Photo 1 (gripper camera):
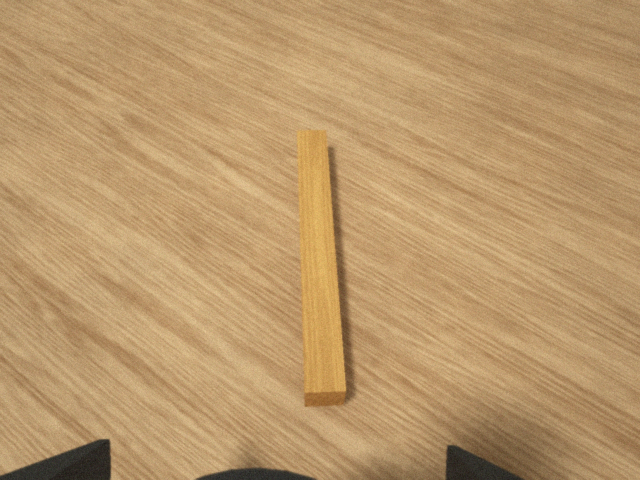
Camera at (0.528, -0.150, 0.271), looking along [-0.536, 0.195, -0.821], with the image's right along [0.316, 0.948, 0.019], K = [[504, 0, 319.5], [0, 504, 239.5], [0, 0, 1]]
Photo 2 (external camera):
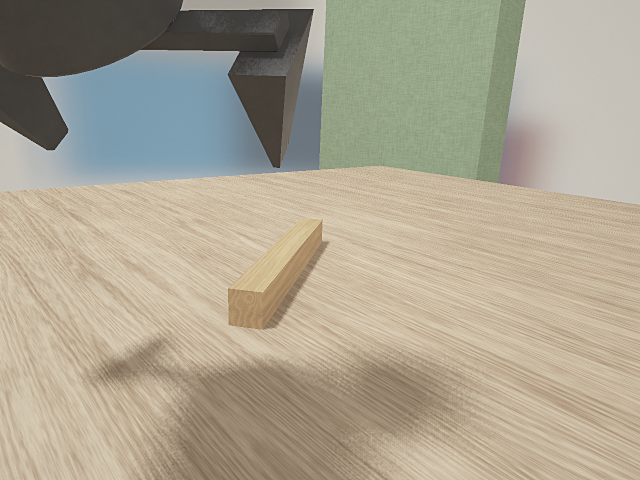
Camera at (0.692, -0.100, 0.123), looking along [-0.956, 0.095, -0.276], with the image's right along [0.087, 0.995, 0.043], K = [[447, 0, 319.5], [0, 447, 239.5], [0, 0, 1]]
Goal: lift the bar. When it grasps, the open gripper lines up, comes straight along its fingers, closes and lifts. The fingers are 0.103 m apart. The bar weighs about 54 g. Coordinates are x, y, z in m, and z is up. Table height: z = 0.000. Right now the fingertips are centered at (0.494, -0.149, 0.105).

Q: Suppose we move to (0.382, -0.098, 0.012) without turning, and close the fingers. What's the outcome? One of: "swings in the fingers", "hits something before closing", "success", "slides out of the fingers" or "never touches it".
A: success

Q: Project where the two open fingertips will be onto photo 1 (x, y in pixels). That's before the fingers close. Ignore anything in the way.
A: (231, 273) and (403, 277)

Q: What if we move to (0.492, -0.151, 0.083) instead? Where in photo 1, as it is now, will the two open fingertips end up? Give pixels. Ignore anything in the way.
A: (124, 468) and (422, 474)
